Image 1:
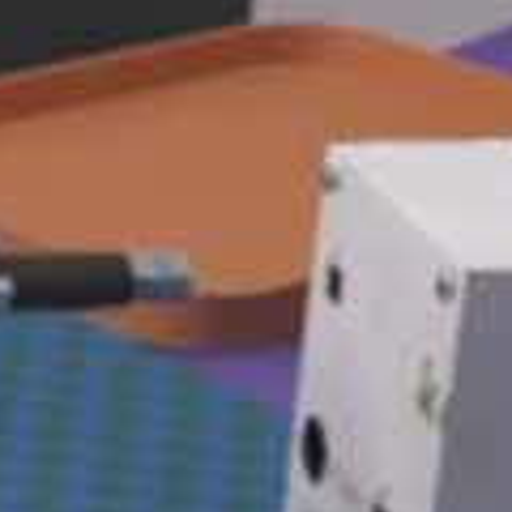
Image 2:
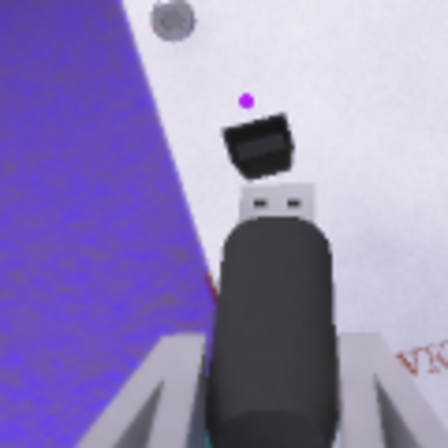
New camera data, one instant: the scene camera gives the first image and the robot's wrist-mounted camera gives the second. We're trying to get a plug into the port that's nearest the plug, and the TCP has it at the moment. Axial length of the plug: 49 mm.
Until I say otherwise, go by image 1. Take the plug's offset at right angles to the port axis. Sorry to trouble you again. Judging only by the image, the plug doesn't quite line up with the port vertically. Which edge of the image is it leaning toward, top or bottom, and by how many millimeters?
Top, 2 mm
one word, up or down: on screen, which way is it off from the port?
up
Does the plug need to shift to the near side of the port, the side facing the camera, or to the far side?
far
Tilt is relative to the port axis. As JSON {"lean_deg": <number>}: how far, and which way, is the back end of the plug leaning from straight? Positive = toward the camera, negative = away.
{"lean_deg": -2}
